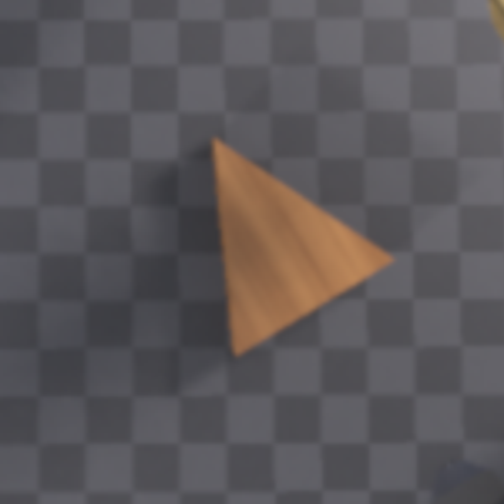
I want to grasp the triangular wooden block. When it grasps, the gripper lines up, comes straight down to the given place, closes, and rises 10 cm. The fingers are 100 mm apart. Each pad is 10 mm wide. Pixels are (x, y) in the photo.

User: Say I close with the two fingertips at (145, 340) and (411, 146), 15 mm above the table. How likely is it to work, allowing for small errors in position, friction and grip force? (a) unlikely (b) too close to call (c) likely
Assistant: c
